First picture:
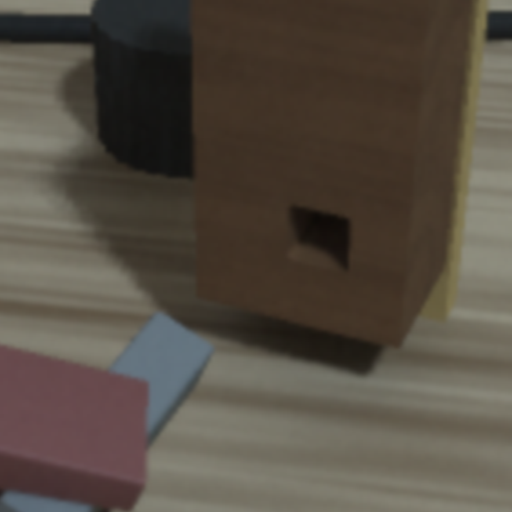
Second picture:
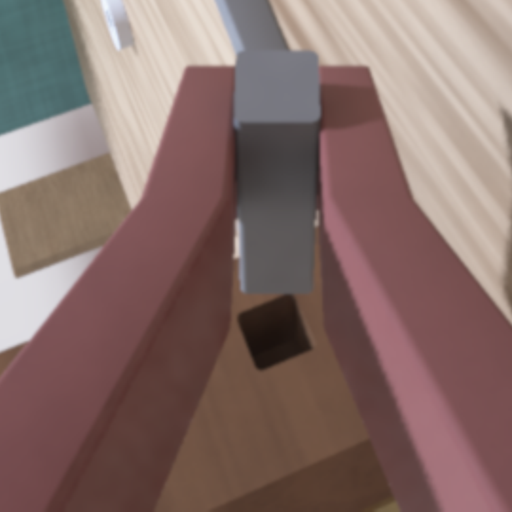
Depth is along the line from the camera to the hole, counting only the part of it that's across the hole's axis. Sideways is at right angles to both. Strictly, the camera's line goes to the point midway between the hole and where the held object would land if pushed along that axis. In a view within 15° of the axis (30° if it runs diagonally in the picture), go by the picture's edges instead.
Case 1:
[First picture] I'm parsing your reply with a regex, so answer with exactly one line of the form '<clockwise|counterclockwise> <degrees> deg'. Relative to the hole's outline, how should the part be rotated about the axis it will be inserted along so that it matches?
counterclockwise 22 deg

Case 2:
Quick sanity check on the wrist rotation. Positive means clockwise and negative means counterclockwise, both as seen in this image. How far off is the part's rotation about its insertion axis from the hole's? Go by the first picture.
22°

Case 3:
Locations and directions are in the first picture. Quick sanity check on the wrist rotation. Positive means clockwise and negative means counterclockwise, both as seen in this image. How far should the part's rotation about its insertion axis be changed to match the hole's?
-22°

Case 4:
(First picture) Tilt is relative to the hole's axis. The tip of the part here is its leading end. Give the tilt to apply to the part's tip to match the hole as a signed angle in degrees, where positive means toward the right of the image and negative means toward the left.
-2°

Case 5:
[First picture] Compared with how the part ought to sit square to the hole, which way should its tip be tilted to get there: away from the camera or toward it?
Away from the camera

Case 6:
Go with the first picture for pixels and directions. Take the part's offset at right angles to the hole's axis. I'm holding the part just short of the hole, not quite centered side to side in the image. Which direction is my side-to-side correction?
Rightward.

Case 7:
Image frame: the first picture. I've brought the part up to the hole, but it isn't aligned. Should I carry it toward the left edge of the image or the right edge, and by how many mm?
The right edge, 6.2 mm

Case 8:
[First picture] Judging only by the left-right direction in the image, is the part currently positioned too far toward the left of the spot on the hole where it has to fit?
Yes
